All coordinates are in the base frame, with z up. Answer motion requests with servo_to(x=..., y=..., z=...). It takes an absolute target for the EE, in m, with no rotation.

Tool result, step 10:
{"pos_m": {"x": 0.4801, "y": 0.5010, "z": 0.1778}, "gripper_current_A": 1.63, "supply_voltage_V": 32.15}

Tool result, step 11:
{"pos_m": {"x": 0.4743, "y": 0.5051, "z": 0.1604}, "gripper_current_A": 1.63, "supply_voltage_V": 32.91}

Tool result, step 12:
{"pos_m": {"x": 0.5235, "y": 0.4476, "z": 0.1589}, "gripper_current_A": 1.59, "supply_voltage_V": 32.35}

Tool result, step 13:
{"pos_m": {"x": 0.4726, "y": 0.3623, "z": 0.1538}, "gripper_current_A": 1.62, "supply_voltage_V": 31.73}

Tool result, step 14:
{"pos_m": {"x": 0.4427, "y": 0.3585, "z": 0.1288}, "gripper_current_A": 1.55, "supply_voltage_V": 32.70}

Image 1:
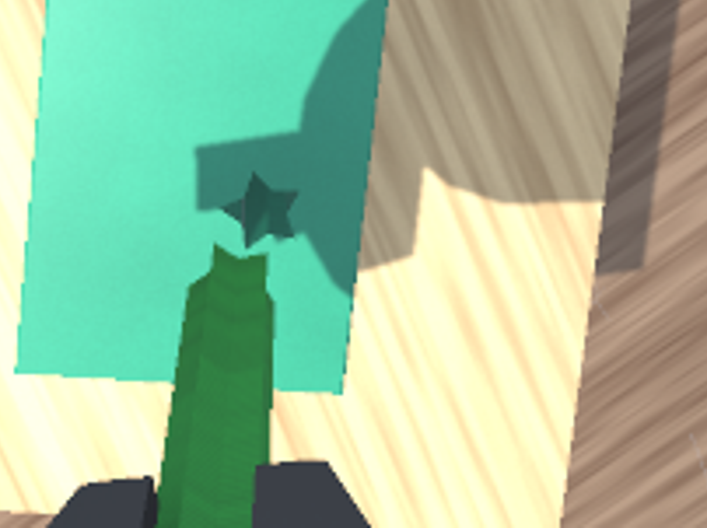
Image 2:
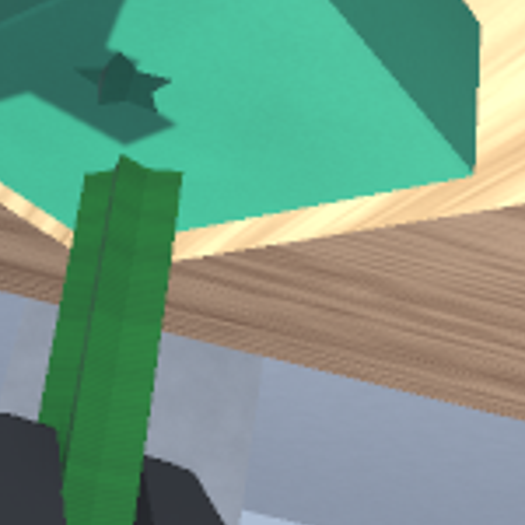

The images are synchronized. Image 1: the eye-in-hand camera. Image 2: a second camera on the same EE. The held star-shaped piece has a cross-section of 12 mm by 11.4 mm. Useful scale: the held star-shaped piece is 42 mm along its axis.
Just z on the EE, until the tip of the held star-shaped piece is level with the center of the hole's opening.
servo_to(x=0.4427, y=0.3585, z=0.1169)
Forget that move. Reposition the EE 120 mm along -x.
servo_to(x=0.3227, y=0.3585, z=0.1288)
